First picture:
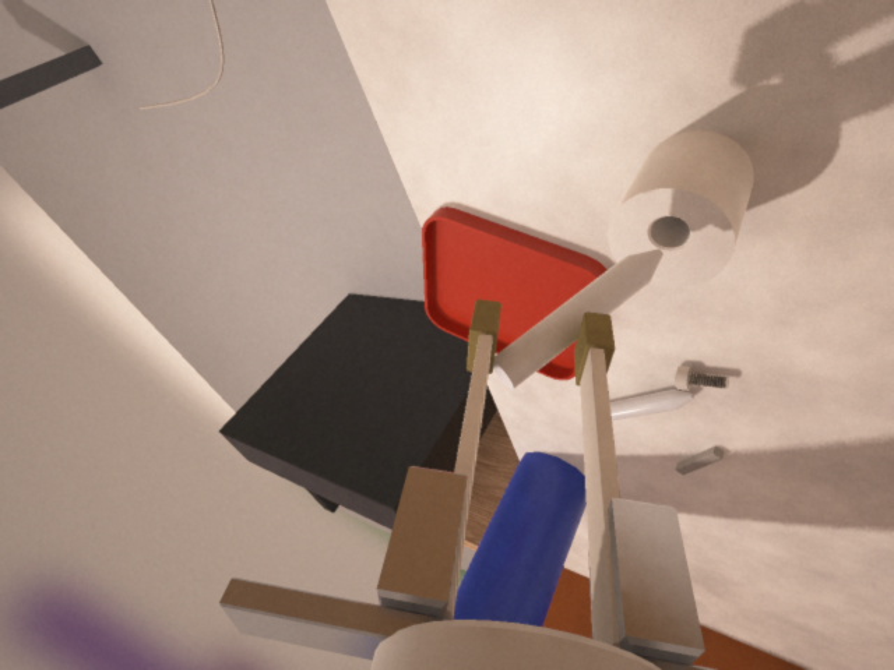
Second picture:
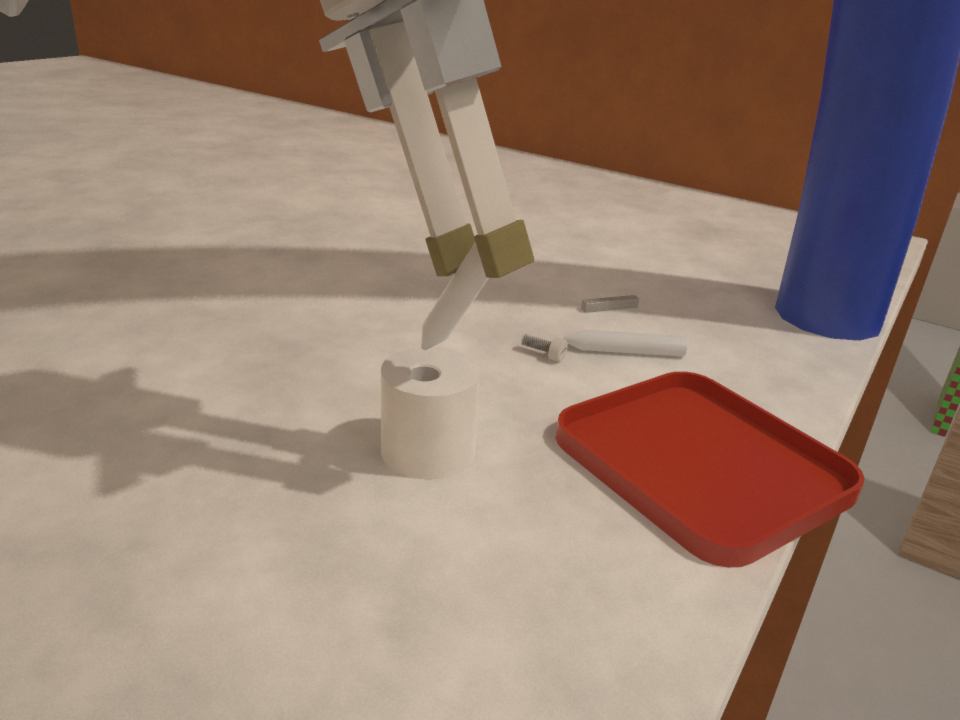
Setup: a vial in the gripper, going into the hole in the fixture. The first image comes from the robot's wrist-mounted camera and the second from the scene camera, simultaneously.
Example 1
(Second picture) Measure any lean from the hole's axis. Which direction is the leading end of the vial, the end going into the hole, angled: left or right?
left
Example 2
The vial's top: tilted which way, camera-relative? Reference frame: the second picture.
Toward the camera.
